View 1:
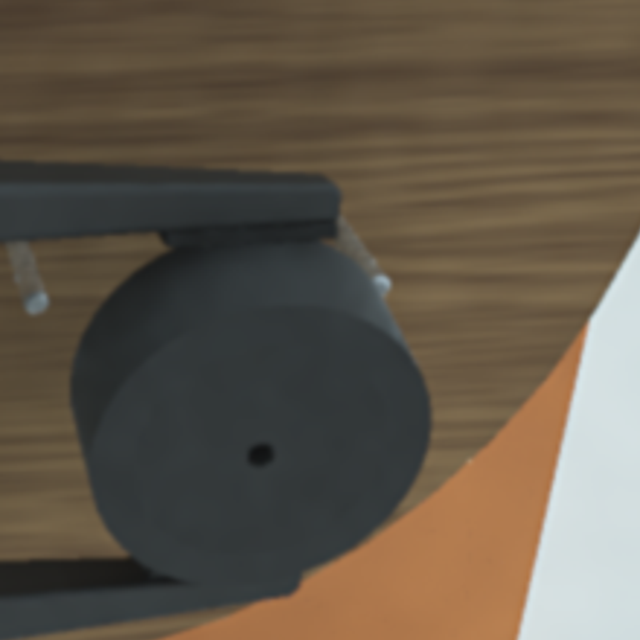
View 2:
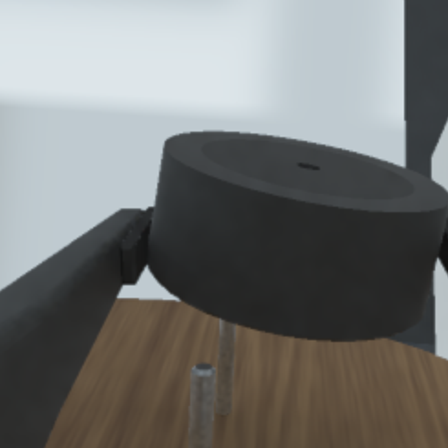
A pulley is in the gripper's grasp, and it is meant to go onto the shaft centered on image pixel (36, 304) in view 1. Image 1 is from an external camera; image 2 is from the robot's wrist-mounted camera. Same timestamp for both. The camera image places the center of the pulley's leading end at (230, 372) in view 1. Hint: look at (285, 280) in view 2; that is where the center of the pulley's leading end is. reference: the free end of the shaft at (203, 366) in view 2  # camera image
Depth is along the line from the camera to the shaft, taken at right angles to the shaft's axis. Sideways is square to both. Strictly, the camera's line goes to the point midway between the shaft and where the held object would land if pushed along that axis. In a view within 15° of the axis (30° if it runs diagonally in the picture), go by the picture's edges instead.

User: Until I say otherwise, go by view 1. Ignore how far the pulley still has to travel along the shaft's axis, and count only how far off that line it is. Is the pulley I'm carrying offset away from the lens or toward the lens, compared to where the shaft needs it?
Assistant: It's offset away from the lens.
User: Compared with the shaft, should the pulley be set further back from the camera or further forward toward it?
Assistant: Further forward
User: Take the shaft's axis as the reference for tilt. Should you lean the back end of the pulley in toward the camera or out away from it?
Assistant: toward
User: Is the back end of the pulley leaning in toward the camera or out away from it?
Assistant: away
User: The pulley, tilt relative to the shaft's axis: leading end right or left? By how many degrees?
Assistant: right, 3 degrees
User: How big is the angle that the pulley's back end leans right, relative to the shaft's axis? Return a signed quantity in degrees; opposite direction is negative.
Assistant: -3
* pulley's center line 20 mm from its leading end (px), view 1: (260, 452)
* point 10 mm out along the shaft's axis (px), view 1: (46, 335)
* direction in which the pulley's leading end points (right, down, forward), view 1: [-0.11, -0.68, 0.73]
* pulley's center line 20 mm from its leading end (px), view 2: (307, 169)
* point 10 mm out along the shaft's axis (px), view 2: (206, 298)
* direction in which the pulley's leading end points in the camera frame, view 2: [-0.19, 0.96, 0.21]
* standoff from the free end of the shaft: 3.0 mm
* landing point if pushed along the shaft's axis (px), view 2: (284, 296)
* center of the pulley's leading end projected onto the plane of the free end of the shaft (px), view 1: (225, 363)
